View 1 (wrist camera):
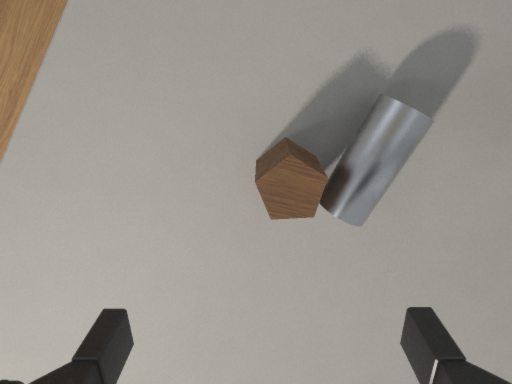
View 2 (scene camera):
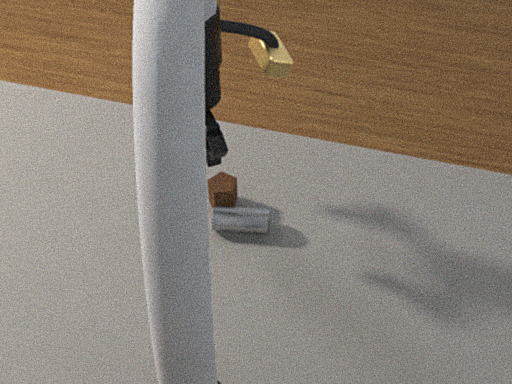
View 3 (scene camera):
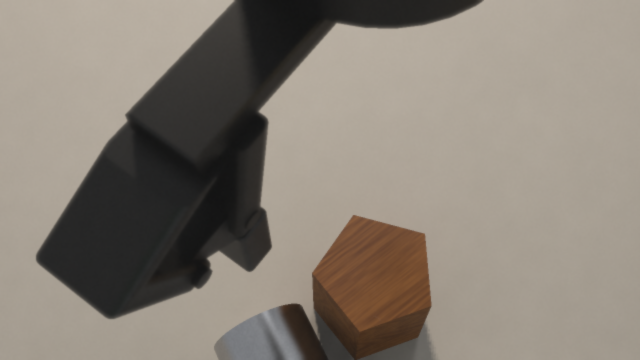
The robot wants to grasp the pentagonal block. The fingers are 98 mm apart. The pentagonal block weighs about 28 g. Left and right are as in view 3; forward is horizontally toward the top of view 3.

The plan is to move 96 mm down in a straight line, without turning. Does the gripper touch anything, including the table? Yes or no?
Yes
